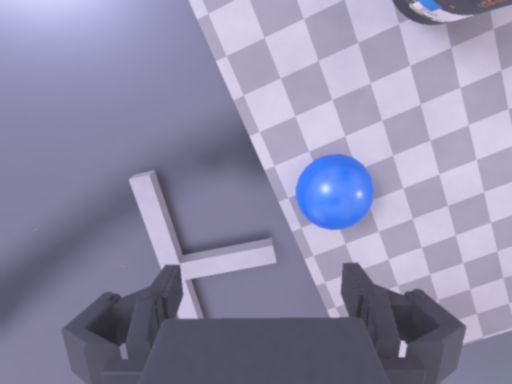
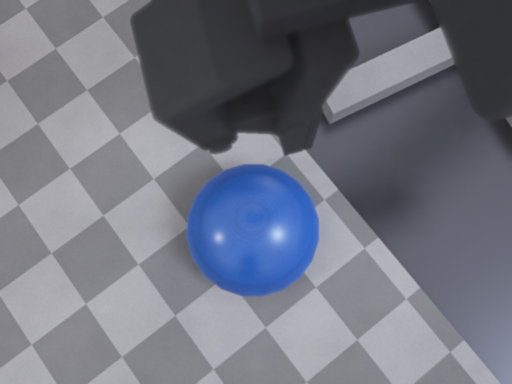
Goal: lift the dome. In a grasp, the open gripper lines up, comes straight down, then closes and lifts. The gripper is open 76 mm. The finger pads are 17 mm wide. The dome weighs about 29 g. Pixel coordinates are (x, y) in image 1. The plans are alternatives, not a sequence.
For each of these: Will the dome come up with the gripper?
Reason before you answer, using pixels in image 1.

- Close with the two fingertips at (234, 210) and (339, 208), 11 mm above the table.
Way in: a finger hits the dome at (346, 207).
Answer: No.

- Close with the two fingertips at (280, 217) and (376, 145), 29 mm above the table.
Way in: clear.
Between the pads: nothing. They close 2 mm short of it.
Answer: No.
